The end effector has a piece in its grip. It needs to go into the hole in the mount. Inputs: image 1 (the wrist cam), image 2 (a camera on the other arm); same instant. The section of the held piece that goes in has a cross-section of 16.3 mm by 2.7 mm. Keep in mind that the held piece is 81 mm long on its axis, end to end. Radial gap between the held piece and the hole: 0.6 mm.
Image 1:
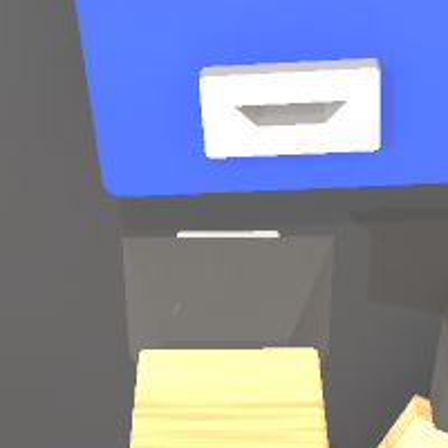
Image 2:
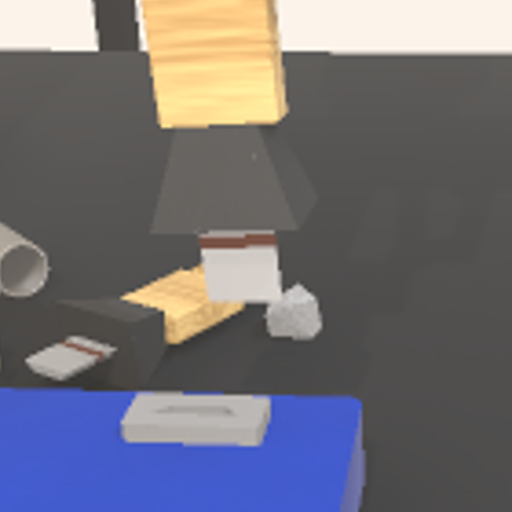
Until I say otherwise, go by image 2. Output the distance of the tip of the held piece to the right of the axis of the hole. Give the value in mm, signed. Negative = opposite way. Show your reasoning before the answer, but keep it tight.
Tip at (246, 299), hole at (196, 409)
Gap along the axis ≈ 20.8 mm
Pushed straight in, it lands at (253, 387)
Its miss has a component of 58.3 px right
Scale that way ≈ 4.55 px/mm
Offset = 58.3 / 4.55 = 12.8 mm
Answer: 12.8

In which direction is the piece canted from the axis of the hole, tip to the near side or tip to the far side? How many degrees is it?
near side, 1 degree

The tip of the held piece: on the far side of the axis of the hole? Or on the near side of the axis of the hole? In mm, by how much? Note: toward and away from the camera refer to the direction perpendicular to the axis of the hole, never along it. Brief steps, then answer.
Image 2: tip at (246, 299), hole at (196, 409)
Image 1: tip at (228, 238), hole at (290, 114)
Let g be the gap along the axis, d the offset away from image 2's camera, and s the offset to the right in image 2
s ≈ 12.8 mm
In image 2 it looks 22.5 mm out along the axis: 0.89 g + 0.45 d - 0.01 s = 22.5
In image 1 it looks 19.7 mm out along the axis: 0.4 g + 0.87 d + 0.27 s = 19.7
Solving: g = 20.8 mm, d = 9.1 mm
Answer: far side, 9.1 mm
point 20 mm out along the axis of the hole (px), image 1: (289, 167)
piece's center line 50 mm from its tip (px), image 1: (228, 430)
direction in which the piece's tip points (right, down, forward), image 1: [0.00, -0.60, 0.80]
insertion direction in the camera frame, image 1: [0.06, -0.60, 0.80]
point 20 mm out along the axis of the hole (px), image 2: (187, 323)
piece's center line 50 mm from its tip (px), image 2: (215, 53)
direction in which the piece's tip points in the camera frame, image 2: [0.10, 0.85, 0.52]
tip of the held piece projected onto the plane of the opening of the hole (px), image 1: (234, 179)
